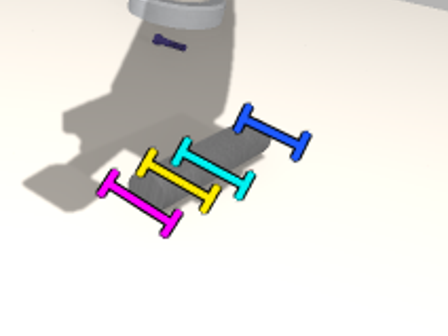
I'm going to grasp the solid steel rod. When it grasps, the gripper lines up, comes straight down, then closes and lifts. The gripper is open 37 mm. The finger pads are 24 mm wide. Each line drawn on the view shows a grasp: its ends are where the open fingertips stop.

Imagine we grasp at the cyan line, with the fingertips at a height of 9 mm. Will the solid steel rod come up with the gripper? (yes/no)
yes
